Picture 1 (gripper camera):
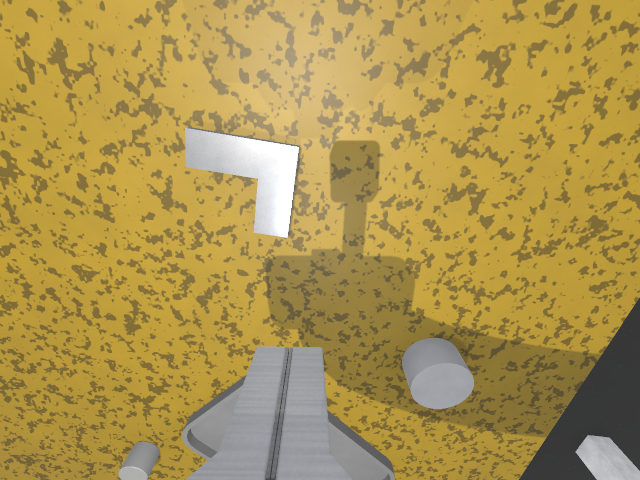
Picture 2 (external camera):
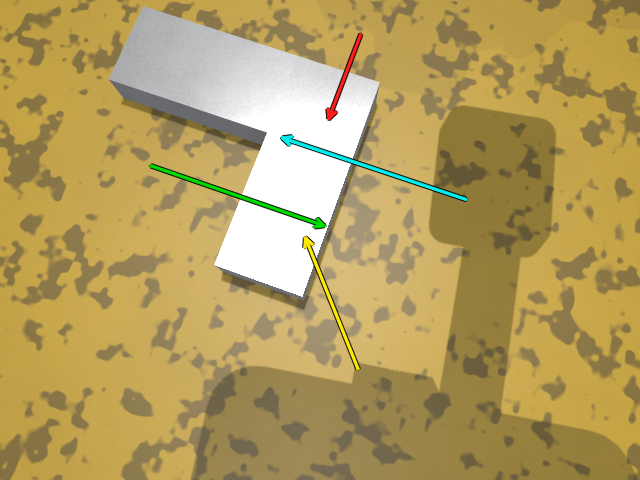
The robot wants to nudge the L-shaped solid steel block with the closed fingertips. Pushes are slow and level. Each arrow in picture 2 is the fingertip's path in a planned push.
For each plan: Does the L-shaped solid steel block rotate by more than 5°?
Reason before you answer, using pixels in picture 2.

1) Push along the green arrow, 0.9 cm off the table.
Center of mass: (260, 133)
Path: (151, 165) to (323, 225)
Looking along the push, its line passes 2.3 cm right of the center of mass.
Pushing on the right turns it counterclockwise.
Answer: Yes
